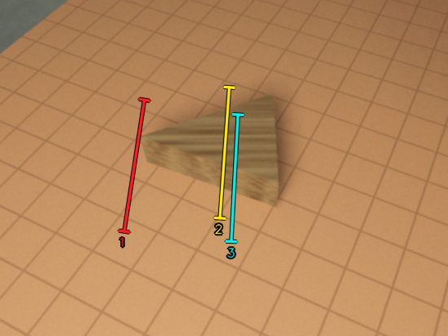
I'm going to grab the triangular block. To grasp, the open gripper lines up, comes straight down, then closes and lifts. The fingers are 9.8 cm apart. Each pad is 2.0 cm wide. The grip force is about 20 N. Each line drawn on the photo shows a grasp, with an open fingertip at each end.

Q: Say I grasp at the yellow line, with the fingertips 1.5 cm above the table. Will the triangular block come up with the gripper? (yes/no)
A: yes
